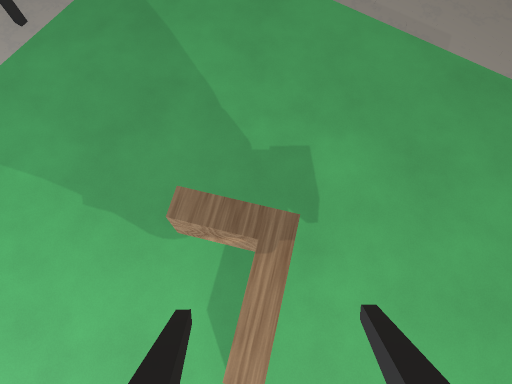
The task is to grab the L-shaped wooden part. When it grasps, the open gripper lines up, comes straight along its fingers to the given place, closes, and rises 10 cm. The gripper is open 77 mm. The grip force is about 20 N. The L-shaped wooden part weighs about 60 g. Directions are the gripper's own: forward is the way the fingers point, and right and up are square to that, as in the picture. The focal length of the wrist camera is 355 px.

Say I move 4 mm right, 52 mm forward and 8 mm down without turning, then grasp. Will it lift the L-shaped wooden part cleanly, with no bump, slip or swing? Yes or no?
Yes

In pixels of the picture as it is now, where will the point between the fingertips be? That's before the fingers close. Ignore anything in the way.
(276, 268)

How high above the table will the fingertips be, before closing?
12 mm
